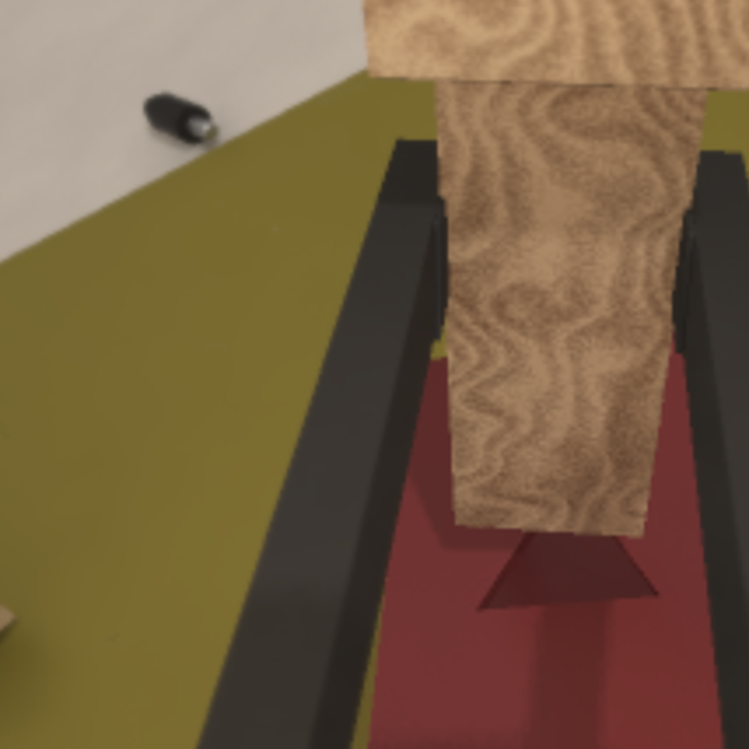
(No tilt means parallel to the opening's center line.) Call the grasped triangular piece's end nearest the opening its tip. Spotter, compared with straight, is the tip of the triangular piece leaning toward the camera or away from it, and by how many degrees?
Away from the camera, 5°
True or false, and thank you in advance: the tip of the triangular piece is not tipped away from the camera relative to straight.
False
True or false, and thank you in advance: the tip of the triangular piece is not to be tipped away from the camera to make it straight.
True
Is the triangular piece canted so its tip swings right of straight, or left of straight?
Left
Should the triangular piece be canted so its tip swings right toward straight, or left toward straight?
Right
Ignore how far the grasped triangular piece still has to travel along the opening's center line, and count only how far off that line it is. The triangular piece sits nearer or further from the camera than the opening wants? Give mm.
Further, 4.0 mm.
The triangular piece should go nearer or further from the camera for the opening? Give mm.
Nearer, 4.0 mm.
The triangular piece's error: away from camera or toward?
Away from the camera.
